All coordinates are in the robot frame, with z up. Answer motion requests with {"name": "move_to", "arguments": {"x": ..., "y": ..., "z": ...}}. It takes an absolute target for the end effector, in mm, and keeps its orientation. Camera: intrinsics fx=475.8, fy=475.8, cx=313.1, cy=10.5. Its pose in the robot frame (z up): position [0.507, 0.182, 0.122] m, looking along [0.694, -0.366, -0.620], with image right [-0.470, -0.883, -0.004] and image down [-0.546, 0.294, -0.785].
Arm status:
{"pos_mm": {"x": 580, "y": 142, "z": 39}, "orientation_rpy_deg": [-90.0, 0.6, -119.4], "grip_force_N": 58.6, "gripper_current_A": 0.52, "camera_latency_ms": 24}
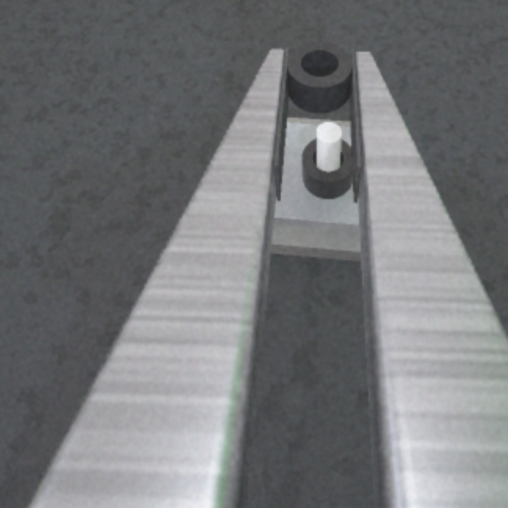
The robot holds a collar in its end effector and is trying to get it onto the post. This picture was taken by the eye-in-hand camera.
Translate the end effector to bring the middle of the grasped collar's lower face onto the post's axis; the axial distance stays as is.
{"name": "move_to", "arguments": {"x": 580, "y": 139, "z": 39}}
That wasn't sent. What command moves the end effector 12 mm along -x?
{"name": "move_to", "arguments": {"x": 568, "y": 142, "z": 39}}
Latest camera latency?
24 ms
